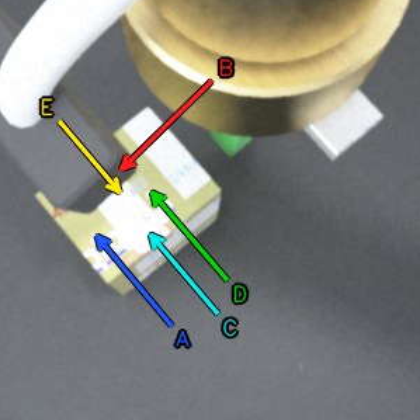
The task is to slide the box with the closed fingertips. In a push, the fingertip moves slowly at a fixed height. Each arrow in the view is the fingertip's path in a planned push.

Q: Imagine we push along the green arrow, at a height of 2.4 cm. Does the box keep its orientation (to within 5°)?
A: No.
